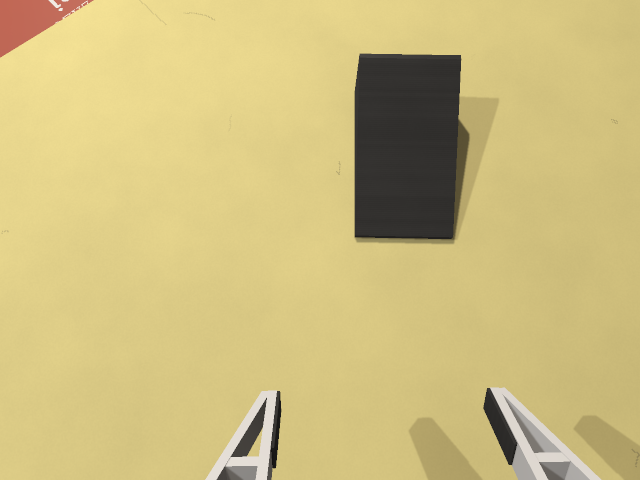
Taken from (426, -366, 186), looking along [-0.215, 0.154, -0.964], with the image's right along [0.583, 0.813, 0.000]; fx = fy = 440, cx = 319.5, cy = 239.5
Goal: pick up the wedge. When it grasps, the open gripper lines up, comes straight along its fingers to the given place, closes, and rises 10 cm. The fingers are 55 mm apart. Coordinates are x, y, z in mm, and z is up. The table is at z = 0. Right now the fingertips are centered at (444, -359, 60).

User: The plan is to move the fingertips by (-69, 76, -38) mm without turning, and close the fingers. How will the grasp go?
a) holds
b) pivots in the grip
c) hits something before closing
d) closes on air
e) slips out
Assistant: d
